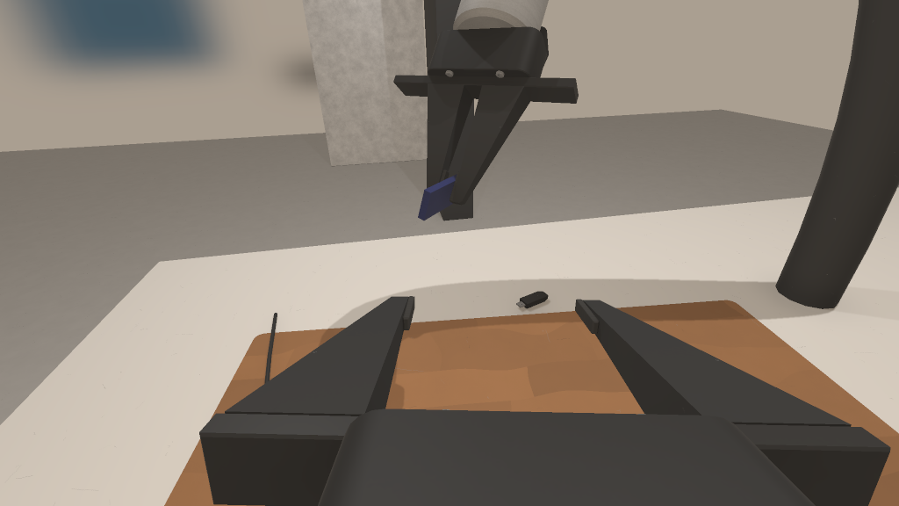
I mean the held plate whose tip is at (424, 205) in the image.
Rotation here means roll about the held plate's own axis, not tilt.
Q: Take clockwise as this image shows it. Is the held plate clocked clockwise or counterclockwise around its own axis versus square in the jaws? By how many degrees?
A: 16° clockwise

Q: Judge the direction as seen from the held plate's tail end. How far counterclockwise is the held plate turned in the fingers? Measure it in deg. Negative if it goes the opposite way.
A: 16
